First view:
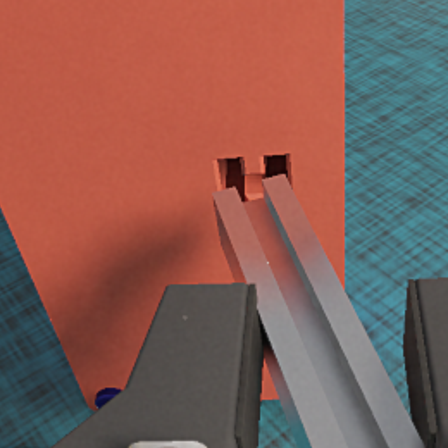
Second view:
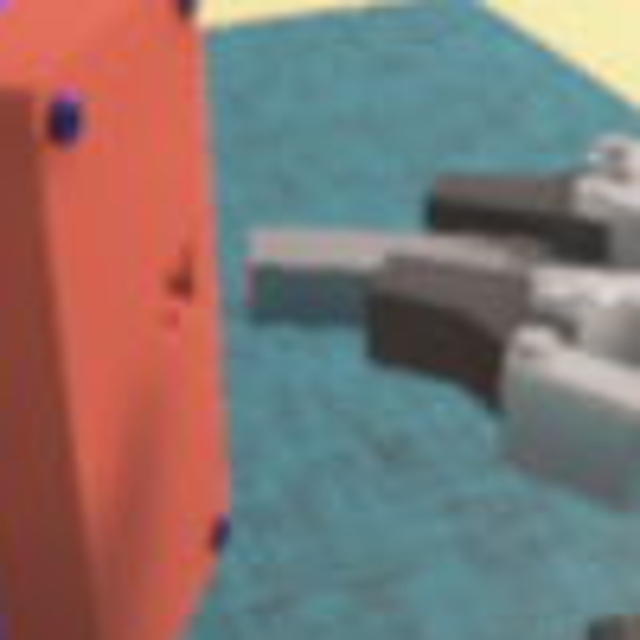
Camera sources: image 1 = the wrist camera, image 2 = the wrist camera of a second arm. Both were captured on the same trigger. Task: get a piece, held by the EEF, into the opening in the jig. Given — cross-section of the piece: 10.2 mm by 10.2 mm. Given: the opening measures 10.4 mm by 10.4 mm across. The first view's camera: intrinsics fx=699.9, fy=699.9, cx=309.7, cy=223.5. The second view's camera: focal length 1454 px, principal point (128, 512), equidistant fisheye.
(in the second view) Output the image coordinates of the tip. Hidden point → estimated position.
(247, 275)

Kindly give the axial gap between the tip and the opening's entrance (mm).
10 mm

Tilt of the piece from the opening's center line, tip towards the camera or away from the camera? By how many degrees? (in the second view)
towards, 16°

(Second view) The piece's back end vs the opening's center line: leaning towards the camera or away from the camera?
away

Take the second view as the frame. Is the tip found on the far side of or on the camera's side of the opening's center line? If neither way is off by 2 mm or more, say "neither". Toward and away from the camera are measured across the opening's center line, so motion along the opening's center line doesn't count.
camera's side

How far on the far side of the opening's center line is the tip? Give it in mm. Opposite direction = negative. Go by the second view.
-2

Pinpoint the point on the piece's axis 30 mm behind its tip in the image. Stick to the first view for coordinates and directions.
(329, 385)

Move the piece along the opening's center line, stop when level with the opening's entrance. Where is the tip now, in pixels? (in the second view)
(178, 266)

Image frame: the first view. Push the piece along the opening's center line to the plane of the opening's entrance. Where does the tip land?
(250, 164)

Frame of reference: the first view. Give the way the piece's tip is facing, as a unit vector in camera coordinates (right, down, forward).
[-0.34, -0.67, 0.66]

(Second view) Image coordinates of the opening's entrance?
(180, 291)

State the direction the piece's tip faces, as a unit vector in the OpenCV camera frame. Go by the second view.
[-1.00, -0.05, 0.08]

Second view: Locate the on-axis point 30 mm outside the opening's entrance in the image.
(384, 319)

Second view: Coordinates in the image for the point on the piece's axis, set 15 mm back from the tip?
(354, 280)

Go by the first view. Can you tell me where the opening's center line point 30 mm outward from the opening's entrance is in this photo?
(258, 339)

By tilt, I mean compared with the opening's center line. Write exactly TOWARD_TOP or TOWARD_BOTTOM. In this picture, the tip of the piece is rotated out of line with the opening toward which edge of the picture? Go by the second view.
TOWARD_BOTTOM

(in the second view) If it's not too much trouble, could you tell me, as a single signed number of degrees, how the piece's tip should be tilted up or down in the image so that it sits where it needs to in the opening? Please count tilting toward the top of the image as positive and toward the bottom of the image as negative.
+5°

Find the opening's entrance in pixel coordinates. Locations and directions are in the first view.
(254, 186)

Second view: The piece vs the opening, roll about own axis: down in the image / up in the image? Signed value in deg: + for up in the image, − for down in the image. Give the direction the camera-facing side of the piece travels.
0

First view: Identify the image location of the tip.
(251, 209)
